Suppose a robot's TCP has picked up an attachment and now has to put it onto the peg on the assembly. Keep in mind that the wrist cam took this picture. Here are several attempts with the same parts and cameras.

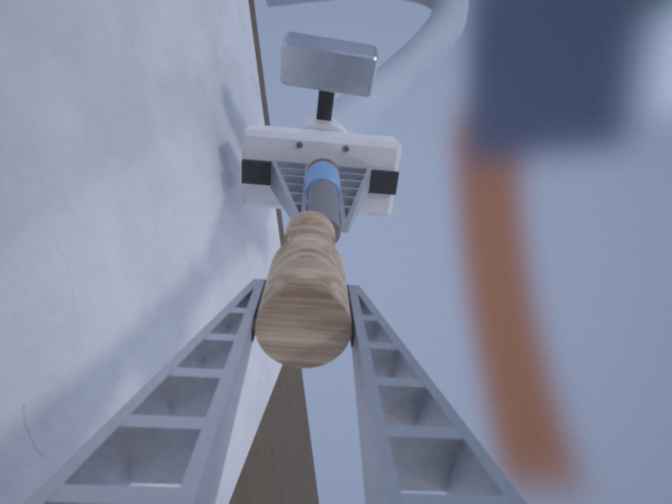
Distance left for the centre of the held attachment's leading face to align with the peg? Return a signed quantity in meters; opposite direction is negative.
-0.0063
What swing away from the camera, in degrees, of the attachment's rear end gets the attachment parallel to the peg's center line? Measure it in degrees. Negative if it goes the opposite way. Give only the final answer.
10
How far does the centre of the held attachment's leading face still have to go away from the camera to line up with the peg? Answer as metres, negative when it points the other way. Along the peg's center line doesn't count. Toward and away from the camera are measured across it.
0.0006
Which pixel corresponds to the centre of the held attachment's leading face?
[310, 234]
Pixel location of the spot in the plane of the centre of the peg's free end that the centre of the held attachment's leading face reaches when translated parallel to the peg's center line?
[310, 231]
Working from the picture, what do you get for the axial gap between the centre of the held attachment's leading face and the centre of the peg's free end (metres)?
0.0021

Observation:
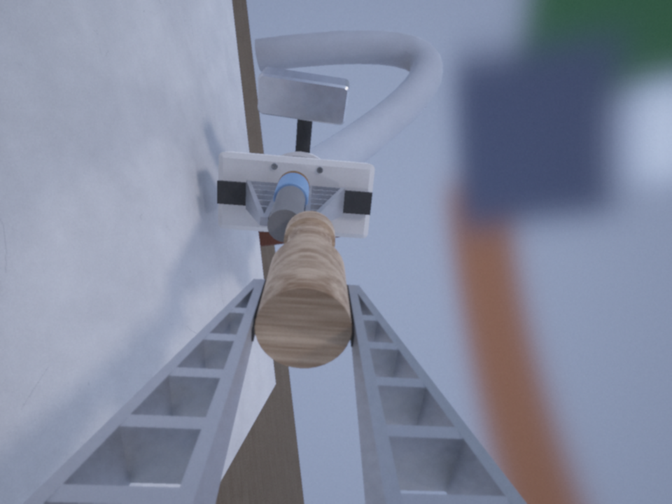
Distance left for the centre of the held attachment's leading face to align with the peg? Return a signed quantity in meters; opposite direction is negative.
0.0126
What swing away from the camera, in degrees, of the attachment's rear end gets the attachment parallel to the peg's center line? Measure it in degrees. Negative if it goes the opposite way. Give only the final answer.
0
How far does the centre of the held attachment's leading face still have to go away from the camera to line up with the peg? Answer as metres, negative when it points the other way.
-0.0012
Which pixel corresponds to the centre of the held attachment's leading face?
[310, 234]
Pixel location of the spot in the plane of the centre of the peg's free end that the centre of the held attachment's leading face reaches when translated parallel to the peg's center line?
[310, 232]
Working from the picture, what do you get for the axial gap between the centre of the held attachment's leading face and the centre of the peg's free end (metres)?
0.0025

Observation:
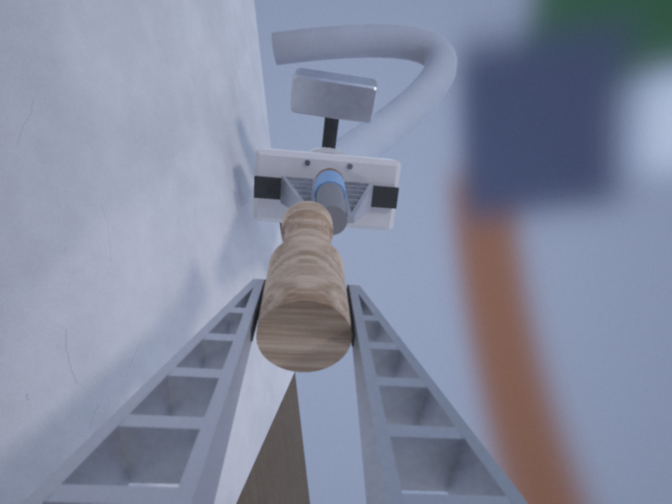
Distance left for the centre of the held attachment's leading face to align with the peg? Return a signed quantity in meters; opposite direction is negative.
-0.0121
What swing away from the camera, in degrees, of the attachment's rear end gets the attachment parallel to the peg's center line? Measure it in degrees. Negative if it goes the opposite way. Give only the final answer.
-5
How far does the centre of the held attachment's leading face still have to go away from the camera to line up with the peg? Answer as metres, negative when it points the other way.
0.0069
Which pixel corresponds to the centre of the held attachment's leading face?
[307, 223]
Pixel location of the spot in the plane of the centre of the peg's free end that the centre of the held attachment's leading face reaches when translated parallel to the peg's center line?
[308, 208]
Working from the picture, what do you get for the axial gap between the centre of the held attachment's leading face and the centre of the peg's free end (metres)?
0.0222

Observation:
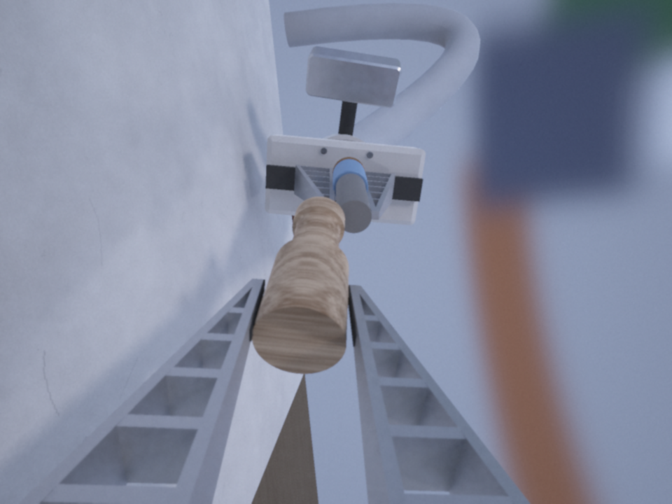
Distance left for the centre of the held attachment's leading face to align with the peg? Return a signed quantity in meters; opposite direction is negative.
-0.0161
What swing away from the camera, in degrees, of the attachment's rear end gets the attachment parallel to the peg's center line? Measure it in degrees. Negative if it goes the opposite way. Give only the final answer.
-6
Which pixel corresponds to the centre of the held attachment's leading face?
[319, 219]
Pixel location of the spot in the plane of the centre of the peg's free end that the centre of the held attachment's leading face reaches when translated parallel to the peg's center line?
[320, 217]
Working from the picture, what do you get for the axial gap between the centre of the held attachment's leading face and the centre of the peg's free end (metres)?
0.0015

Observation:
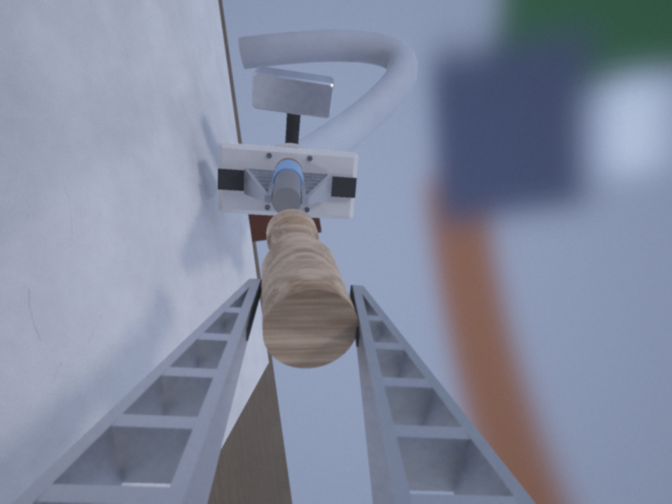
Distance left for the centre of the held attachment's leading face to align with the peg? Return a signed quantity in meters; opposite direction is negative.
0.0034
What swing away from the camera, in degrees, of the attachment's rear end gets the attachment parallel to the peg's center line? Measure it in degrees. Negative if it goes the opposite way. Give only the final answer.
0
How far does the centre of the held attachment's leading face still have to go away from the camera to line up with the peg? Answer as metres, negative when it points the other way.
-0.0014
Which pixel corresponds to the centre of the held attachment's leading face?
[291, 232]
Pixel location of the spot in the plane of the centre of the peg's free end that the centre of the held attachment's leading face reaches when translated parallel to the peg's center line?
[292, 204]
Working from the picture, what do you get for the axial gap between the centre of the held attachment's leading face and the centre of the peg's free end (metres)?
0.0432

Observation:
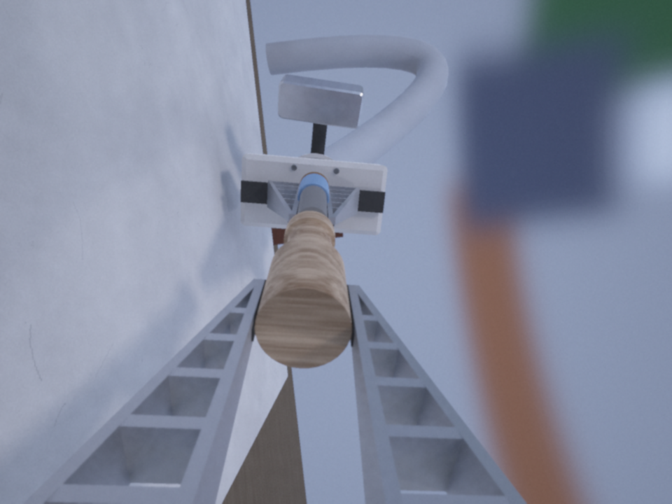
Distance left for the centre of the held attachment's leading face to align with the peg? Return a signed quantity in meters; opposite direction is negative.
-0.0005
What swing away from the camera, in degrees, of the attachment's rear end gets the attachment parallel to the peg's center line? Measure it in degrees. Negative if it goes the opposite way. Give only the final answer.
0
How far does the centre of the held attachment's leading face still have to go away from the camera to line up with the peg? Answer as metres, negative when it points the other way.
0.0019
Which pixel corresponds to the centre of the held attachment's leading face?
[310, 234]
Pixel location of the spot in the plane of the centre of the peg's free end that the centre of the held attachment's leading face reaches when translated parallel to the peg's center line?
[311, 218]
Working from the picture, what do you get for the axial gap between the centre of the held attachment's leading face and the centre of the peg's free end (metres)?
0.0223

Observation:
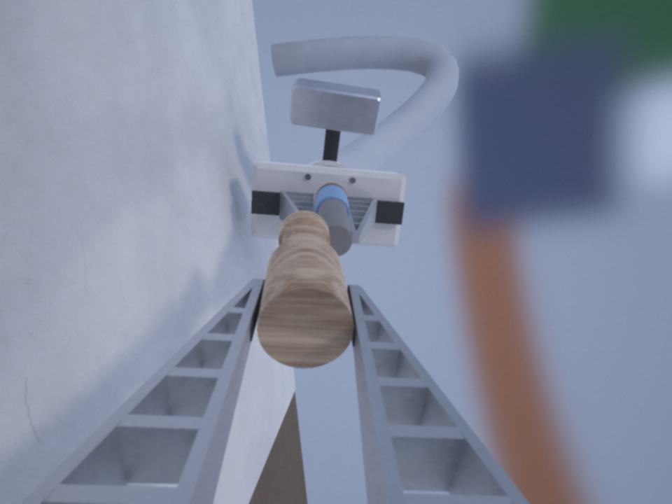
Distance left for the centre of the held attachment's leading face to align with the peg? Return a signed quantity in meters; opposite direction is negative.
-0.0149
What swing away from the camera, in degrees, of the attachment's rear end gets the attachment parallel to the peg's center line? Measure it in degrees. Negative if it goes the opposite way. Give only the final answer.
0
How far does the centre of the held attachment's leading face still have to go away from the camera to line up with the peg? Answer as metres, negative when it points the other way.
0.0044
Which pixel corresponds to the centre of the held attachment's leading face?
[304, 233]
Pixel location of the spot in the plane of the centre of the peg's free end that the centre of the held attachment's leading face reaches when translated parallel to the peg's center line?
[304, 232]
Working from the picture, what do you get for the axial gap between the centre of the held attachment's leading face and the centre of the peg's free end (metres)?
0.0017

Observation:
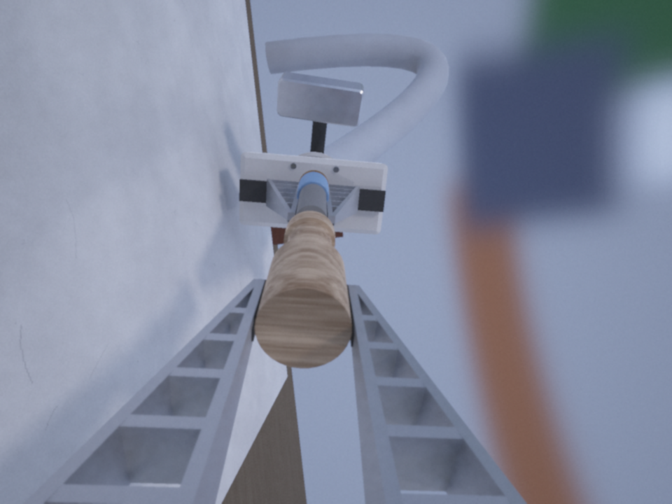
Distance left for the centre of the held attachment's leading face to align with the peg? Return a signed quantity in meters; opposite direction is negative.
0.0000
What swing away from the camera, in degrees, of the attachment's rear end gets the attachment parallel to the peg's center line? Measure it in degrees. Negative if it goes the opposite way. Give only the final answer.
0
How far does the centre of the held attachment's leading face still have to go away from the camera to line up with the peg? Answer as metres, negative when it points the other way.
0.0000
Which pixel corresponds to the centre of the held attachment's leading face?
[310, 234]
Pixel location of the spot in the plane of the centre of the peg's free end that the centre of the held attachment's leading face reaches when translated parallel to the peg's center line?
[311, 220]
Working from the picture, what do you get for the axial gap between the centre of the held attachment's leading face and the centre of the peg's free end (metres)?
0.0192
